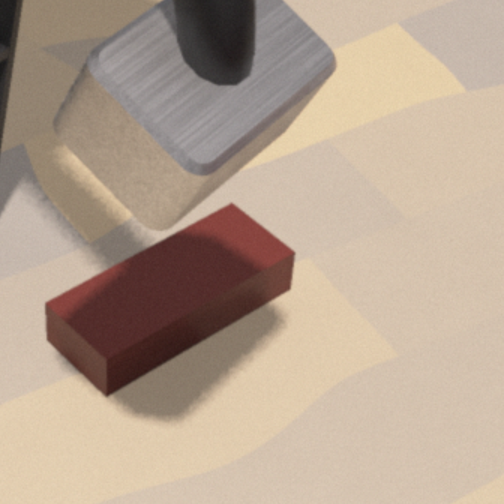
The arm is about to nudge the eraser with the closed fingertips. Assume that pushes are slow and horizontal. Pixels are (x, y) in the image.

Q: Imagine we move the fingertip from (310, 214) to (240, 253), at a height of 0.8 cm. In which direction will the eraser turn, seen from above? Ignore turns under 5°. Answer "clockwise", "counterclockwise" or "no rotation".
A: no rotation
